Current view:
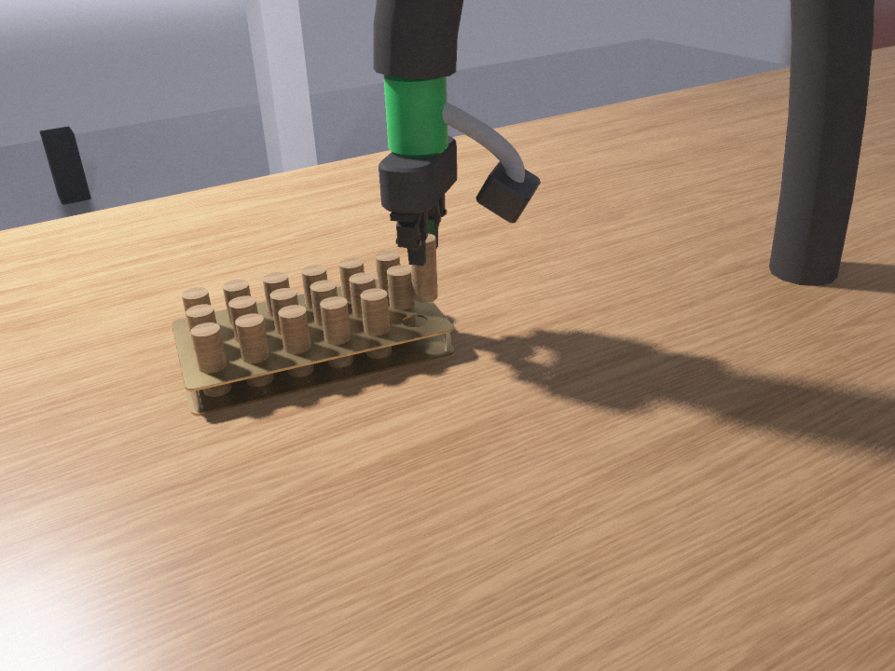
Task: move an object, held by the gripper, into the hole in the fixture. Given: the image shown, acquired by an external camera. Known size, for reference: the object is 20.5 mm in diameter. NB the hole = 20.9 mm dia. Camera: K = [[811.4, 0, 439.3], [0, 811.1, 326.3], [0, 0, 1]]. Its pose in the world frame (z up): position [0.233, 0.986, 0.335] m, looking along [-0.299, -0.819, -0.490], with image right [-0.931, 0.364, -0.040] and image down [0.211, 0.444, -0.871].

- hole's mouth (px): (414, 320)
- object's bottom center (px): (425, 296)
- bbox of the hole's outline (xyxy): [401, 314, 427, 327]
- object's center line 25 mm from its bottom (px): (423, 268)
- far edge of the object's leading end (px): (424, 290)
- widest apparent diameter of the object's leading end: 25 px
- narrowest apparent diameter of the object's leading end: 12 px
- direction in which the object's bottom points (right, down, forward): [0.03, 0.87, 0.49]
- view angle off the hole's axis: 61 degrees
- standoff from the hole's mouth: 10 mm
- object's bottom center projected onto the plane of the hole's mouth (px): (425, 307)
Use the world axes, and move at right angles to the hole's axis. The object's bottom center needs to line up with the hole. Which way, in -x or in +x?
+x
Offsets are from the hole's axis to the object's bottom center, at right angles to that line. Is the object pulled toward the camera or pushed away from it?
pushed
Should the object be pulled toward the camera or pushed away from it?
pulled
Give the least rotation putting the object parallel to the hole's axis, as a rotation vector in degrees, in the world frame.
[0, 0, 0]
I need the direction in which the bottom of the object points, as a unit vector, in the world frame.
[0.00, 0.00, -1.00]
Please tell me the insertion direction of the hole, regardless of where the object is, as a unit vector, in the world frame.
[0.00, 0.00, -1.00]
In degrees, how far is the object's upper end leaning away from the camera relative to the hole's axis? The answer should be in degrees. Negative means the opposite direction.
0
